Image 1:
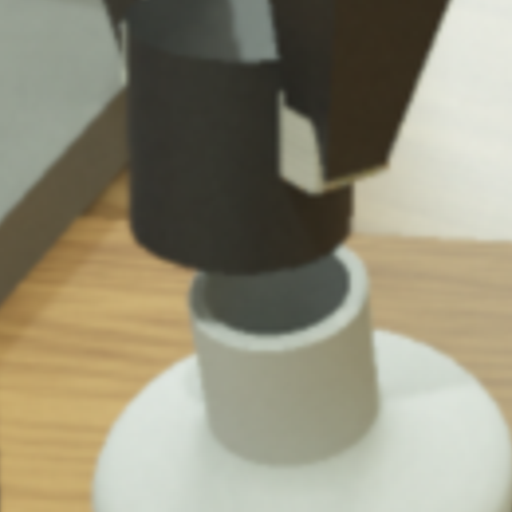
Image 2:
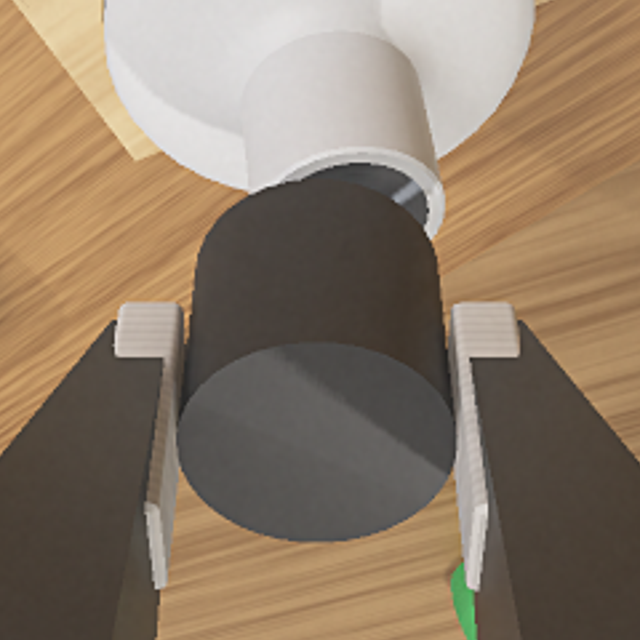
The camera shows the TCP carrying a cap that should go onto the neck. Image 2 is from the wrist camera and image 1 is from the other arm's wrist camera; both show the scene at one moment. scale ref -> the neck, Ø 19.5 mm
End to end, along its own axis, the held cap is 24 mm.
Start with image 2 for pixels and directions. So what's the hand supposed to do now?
Swing the cap's rear end 4.5 degrees right and 13.0 degrees away from the camera, pivoting on its leading end. Shift the cap 4.1 mm right. Then guide it straight on.
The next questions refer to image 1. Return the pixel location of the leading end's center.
(241, 225)
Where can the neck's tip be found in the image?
(277, 287)
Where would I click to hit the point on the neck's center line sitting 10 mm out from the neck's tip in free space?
(266, 214)
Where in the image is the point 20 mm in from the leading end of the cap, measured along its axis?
(240, 50)
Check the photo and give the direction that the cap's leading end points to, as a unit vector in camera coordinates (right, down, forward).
[-0.01, 0.91, 0.41]
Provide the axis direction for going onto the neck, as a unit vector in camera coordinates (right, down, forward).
[0.10, 0.80, 0.59]
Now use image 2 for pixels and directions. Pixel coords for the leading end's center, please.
(316, 279)
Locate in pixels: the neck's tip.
(349, 219)
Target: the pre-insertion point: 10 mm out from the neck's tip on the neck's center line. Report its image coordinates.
(362, 296)
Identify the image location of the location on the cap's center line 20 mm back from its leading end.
(316, 419)
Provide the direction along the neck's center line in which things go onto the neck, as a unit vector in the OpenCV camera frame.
[-0.10, -0.80, 0.59]
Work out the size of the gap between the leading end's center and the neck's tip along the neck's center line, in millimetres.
6.7 mm
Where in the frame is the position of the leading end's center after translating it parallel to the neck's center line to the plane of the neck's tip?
(309, 228)
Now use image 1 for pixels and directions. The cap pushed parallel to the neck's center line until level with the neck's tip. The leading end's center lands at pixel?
(248, 273)
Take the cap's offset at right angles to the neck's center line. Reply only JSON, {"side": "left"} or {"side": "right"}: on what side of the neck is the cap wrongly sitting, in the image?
{"side": "left"}
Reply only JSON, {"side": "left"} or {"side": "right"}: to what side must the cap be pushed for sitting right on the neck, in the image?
{"side": "right"}
